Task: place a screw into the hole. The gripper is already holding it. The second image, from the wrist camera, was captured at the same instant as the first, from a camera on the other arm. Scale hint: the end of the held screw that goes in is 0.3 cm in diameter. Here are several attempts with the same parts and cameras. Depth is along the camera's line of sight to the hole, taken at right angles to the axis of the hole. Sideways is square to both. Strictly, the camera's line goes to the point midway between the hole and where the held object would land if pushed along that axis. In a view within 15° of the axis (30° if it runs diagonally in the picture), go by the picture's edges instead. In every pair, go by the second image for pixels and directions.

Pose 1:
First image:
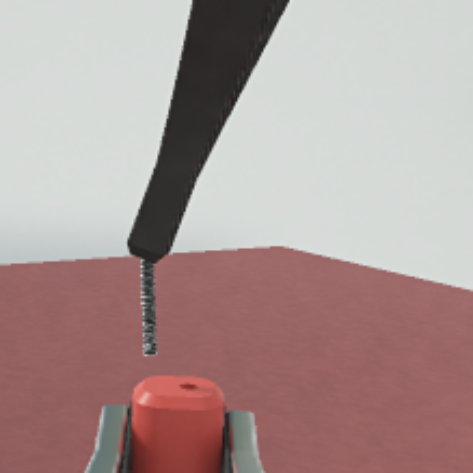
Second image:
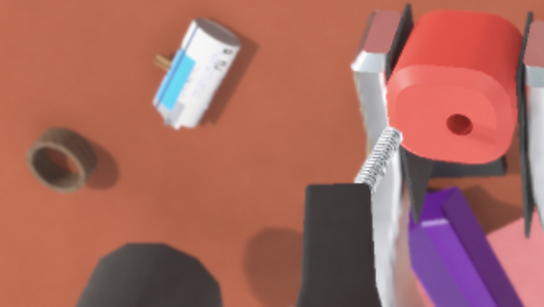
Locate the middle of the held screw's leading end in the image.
(393, 134)

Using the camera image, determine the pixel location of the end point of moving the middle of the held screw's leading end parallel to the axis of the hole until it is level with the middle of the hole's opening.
(403, 109)

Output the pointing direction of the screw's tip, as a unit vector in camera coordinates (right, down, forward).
[0.37, -0.45, 0.82]

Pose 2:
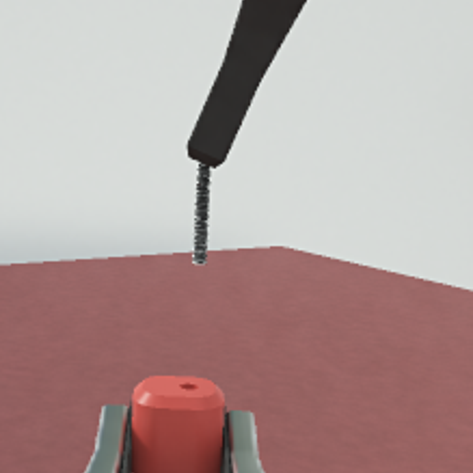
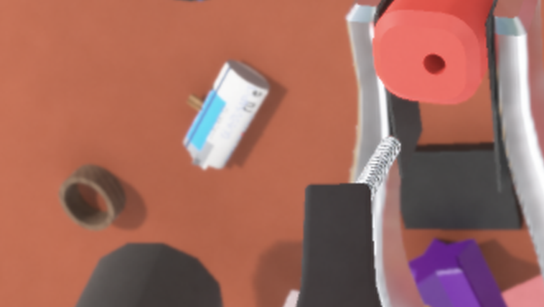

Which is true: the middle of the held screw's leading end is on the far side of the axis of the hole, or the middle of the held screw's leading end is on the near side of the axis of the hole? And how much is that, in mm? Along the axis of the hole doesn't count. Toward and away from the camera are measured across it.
near side, 1 mm

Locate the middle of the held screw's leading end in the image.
(391, 144)

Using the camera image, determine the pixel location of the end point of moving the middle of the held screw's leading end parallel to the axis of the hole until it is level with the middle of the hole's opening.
(440, 62)

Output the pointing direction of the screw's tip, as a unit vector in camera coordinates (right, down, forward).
[0.35, -0.38, 0.85]

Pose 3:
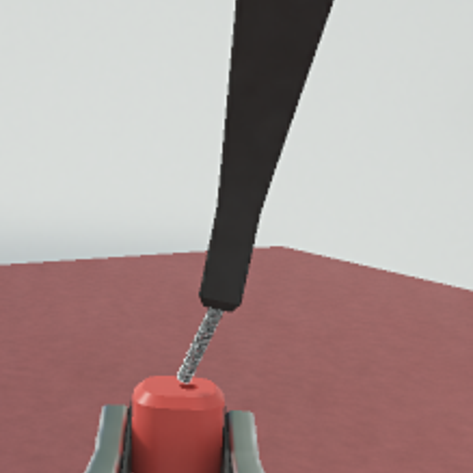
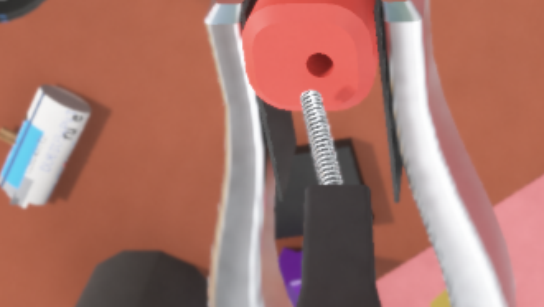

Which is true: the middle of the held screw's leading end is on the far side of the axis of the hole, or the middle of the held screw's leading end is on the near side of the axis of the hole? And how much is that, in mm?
far side, 4 mm

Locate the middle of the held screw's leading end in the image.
(310, 96)

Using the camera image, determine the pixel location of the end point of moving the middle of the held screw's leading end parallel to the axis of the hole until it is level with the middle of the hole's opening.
(313, 86)

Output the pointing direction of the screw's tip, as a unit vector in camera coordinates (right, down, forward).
[-0.20, -0.68, 0.70]

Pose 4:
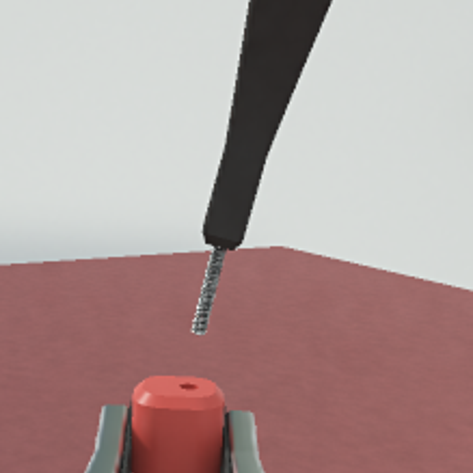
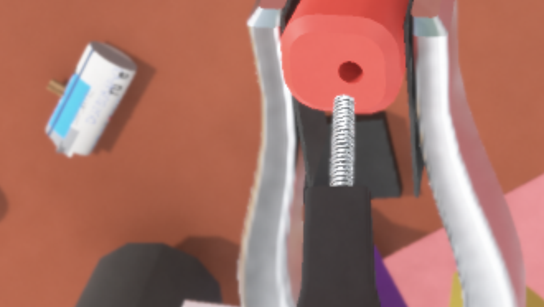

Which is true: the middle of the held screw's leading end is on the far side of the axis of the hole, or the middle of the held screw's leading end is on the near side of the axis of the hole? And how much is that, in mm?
near side, 2 mm

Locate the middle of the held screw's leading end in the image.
(344, 101)

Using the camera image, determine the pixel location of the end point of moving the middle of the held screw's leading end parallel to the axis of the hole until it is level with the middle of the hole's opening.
(359, 61)

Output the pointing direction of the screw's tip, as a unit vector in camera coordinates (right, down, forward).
[0.03, -0.65, 0.76]

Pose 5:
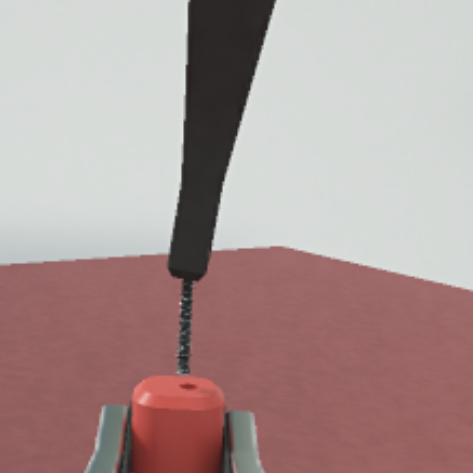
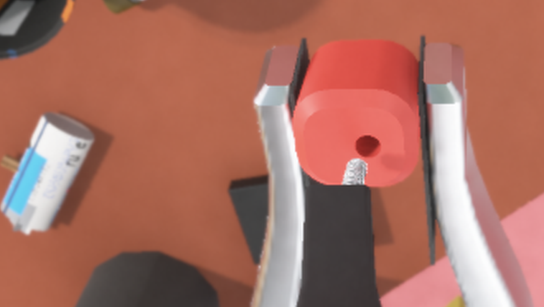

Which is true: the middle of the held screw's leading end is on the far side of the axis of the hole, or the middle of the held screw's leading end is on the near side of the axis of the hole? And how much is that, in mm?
far side, 2 mm

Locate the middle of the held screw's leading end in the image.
(357, 167)

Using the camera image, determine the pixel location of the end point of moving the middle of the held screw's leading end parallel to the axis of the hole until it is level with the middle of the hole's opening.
(359, 155)

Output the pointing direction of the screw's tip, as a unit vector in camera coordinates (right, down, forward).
[0.12, -0.23, 0.97]
